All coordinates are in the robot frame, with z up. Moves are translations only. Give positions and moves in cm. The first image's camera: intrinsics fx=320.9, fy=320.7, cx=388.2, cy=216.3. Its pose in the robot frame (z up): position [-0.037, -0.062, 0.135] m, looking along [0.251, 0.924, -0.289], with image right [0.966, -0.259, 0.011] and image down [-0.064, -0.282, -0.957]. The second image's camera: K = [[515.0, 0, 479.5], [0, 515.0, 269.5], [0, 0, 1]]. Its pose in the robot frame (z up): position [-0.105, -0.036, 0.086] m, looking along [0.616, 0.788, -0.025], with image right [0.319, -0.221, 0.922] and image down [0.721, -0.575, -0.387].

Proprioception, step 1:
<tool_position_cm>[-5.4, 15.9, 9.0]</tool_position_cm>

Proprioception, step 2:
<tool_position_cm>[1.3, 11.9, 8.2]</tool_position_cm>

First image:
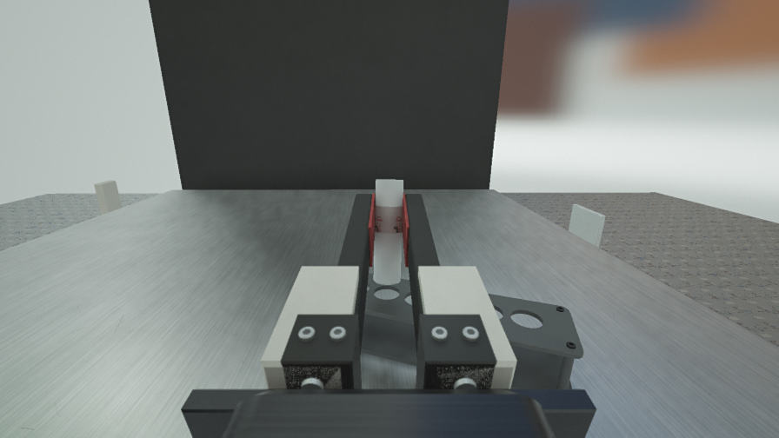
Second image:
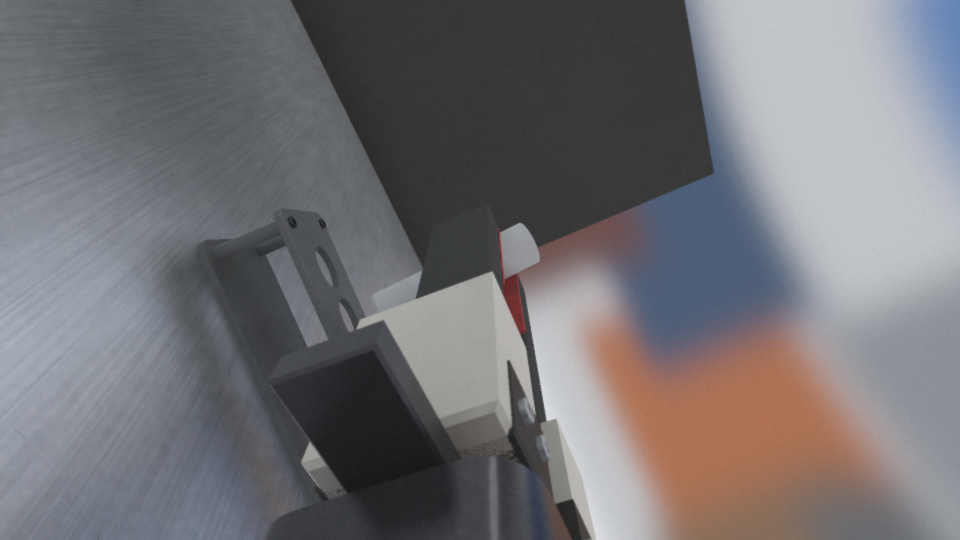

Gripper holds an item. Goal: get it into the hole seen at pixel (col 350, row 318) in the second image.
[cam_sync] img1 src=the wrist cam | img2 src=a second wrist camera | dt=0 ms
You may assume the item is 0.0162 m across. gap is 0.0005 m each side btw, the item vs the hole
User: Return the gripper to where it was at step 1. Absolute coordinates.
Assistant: [-5.4, 15.9, 9.0]
